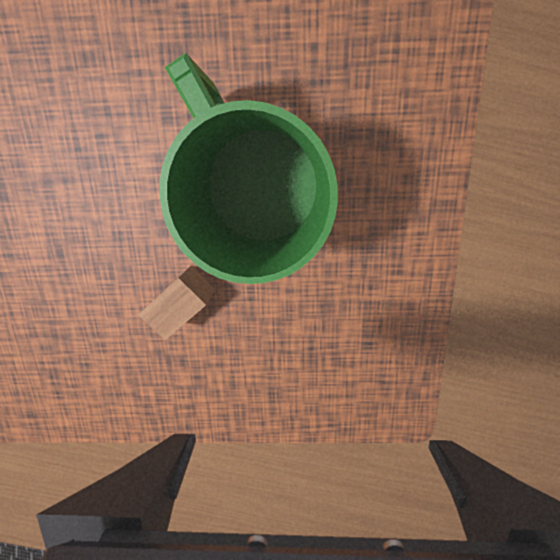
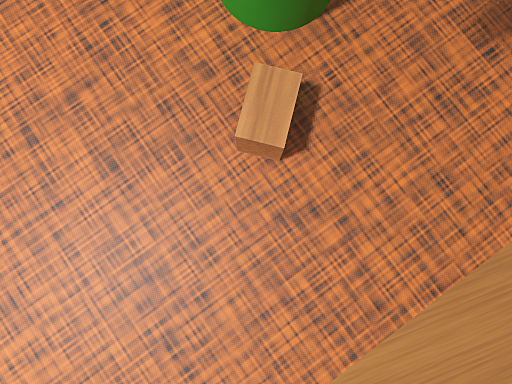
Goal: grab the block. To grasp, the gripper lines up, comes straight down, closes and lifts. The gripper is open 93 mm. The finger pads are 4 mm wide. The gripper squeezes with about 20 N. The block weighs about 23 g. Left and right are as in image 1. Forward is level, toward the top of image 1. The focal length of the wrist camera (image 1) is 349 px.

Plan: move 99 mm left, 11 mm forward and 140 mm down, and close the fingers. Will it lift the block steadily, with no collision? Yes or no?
Yes

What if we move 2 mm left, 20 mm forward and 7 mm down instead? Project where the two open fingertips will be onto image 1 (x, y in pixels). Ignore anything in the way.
[191, 384] and [422, 389]

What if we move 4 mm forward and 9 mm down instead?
[200, 413] and [421, 419]

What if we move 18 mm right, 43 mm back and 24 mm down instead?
[250, 472] and [436, 477]

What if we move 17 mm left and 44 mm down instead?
[184, 374] and [362, 377]

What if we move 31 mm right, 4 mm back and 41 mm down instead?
[275, 385] and [457, 389]

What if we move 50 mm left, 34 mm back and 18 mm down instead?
[109, 463] and [300, 469]

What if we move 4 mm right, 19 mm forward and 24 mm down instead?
[214, 365] and [421, 369]

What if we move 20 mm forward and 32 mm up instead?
[163, 460] and [478, 468]
